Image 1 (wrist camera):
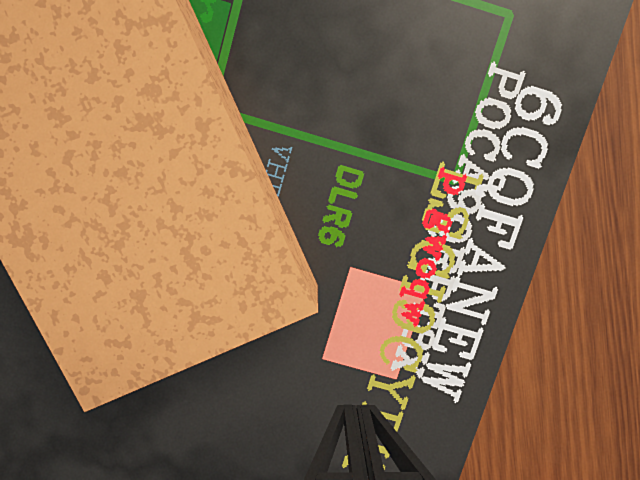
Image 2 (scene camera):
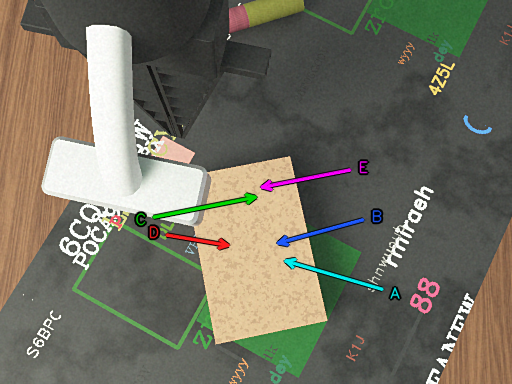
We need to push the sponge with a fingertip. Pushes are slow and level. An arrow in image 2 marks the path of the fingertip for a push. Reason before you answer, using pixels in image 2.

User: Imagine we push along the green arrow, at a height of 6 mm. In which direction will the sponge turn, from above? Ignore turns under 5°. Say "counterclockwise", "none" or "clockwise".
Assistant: Center of mass: (253, 250)
Path: (154, 217) to (255, 197)
Looking along the push, its line passes 35 mm left of the center of mass.
Pushing on the left turns it clockwise.
Answer: clockwise
